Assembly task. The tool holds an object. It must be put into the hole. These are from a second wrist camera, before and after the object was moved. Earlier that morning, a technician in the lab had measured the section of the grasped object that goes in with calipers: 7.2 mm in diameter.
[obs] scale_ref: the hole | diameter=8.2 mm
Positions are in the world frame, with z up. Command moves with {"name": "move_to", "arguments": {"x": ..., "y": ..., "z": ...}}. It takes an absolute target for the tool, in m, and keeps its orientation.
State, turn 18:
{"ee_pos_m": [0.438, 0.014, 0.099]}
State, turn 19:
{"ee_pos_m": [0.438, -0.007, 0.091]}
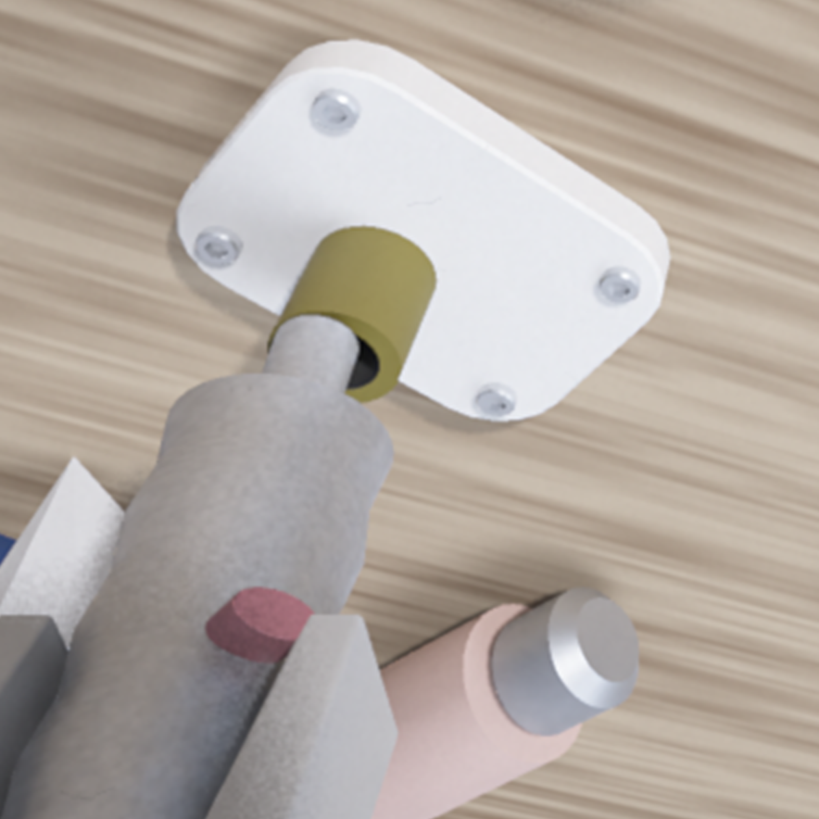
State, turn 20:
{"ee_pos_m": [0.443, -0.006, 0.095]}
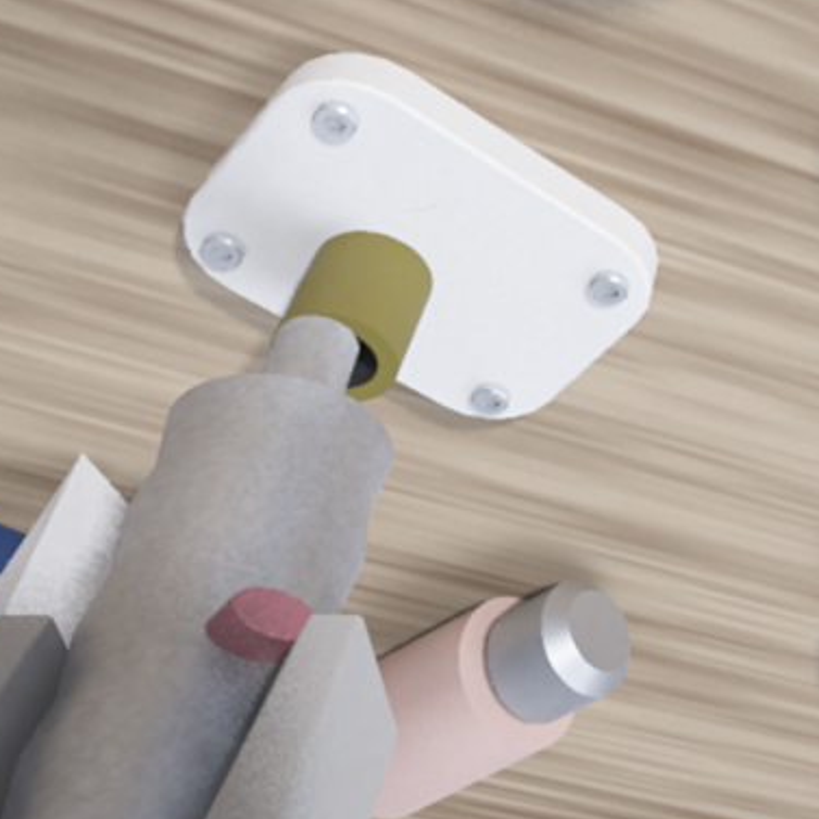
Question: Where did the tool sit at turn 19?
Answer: [0.438, -0.007, 0.091]
